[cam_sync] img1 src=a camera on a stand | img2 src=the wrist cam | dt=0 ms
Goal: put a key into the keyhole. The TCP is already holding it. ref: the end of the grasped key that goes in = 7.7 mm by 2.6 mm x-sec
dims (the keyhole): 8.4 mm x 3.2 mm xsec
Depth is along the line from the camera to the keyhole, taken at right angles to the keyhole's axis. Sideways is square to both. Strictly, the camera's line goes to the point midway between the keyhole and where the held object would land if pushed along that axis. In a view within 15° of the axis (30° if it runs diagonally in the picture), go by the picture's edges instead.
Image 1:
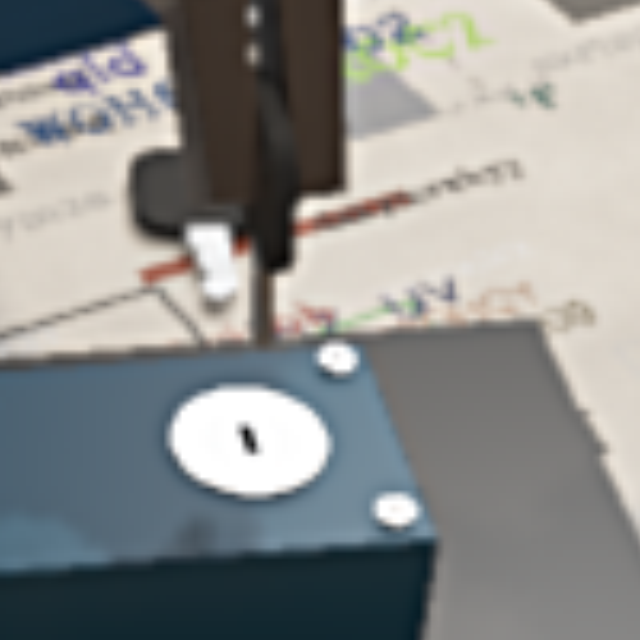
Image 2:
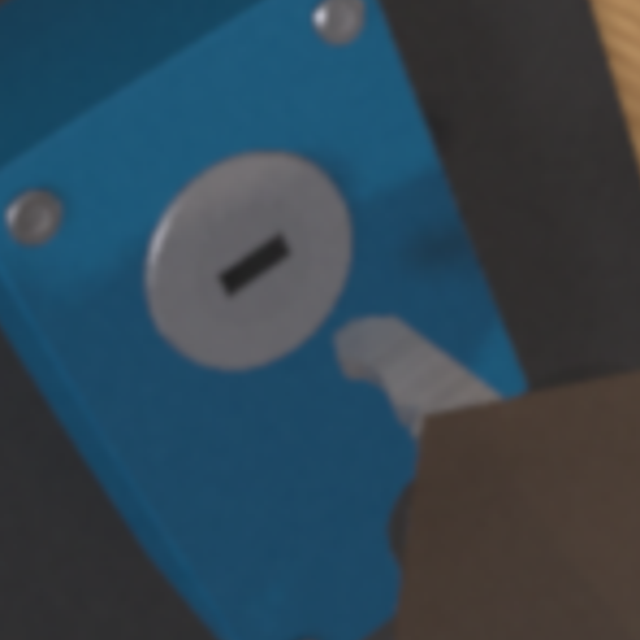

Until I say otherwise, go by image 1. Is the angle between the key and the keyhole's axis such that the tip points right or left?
Right

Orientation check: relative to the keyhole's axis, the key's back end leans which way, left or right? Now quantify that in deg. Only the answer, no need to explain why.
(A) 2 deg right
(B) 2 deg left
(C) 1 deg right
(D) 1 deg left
B

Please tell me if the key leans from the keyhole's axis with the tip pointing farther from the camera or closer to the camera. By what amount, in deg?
Farther, 1 deg
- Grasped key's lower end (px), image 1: x=258, y=346
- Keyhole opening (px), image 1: x=248, y=440
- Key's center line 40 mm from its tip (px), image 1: x=267, y=143
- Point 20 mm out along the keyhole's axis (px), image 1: x=258, y=344
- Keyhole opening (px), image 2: x=254, y=264
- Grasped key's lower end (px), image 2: x=348, y=336
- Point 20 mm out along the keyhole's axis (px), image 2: x=351, y=339
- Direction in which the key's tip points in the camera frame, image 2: [-0.62, -0.39, 0.68]
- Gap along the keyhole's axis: 20 mm
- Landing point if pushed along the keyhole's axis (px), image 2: x=254, y=263
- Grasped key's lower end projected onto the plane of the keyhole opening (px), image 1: x=249, y=439
